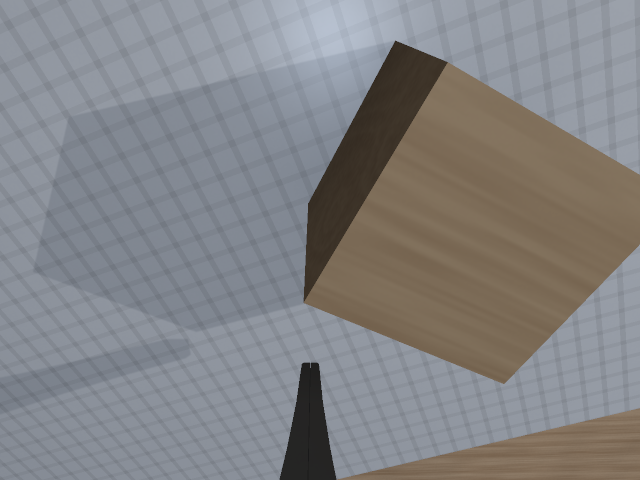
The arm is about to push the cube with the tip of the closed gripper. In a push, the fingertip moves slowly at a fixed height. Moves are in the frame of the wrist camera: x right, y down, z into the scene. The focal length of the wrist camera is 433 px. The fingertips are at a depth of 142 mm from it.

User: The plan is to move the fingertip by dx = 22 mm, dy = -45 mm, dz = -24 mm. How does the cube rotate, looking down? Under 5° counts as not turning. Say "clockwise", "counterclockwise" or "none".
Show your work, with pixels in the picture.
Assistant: The push goes from [310, 371] to [388, 233].
In the picture, it goes mostly up.
The center of mass is at [446, 202].
The push's line passes left of the center of mass.
Pushing up, left of the center of mass, turns it clockwise.
Answer: clockwise
